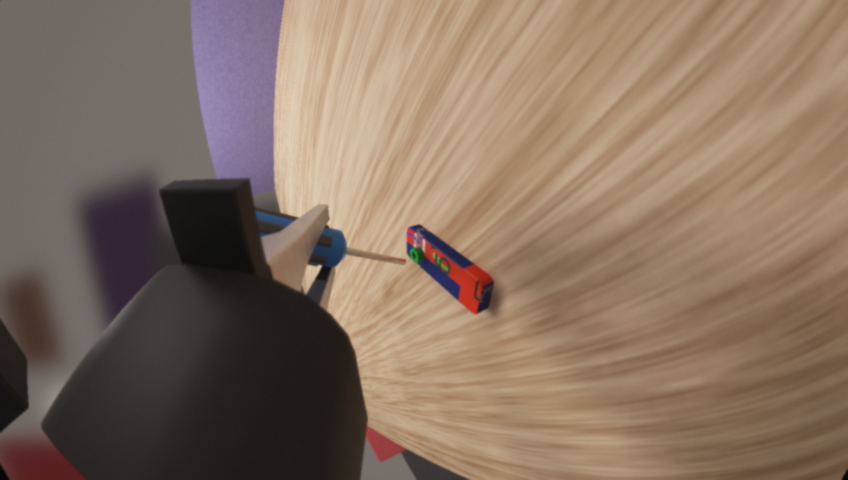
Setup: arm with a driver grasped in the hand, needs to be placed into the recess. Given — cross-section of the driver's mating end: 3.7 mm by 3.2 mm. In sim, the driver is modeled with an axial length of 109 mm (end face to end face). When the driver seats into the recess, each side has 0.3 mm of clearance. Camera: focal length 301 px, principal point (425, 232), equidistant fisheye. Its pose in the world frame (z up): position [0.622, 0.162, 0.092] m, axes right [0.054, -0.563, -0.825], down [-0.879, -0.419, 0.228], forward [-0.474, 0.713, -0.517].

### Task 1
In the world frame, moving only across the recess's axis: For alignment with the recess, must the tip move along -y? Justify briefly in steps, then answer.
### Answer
Move down in the image ≈ -1.8 mm, along [-0.79, -0.62, 0.00]
Move farther from the camera ≈ 1.2 mm, along [-0.62, 0.79, 0.00]
y: -1.8 × -0.62 + 1.2 × 0.79 = 2.1 mm
Answer: no
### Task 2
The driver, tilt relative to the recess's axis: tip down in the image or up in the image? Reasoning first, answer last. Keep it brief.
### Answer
Tip at (404, 262)
50 mm back along its center line: (322, 245)
If it were straight, that would be at (317, 289)
The difference has a component of 38.8 px up in the image
At about 2.12 px/mm, that's 38.8 / 2.12 = 18.3 mm
Its rear end leans asin(18.3 / 50) = 21° that way, so its tip points down in the image
Answer: down
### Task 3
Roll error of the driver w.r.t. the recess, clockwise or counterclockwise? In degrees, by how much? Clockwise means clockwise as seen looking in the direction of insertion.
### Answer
Unclear from this view: probably between 41° clockwise and 29° counterclockwise. I'd look again from closer, or from another side.
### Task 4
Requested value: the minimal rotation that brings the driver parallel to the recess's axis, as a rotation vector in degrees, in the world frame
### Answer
[0, -28, 0]
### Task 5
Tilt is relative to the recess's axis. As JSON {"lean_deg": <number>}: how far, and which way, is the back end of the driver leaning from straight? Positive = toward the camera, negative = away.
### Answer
{"lean_deg": 18}
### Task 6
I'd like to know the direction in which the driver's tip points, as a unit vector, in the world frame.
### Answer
[-0.47, 0.00, -0.88]
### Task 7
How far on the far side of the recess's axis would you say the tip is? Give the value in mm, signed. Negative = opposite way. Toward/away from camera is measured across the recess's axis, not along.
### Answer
-1.2
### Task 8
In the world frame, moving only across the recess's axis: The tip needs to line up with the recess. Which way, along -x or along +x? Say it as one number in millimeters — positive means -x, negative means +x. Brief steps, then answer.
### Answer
Move down in the image ≈ -1.8 mm, along [-0.79, -0.62, 0.00]
Move farther from the camera ≈ 1.2 mm, along [-0.62, 0.79, 0.00]
x: -1.8 × -0.79 + 1.2 × -0.62 = 0.7 mm
Answer: -0.7
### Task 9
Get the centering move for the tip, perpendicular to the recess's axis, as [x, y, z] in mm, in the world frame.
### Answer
[0.7, 2.1, 0.0]
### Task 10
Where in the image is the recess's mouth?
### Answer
(414, 255)
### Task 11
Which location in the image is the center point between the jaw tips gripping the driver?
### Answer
(327, 239)
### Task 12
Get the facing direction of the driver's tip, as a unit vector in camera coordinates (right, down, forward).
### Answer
[0.70, 0.21, 0.68]
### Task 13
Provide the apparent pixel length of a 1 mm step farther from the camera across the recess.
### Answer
0.8
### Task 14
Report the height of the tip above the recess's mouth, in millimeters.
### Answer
7.5
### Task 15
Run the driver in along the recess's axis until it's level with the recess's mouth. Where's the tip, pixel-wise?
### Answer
(415, 258)
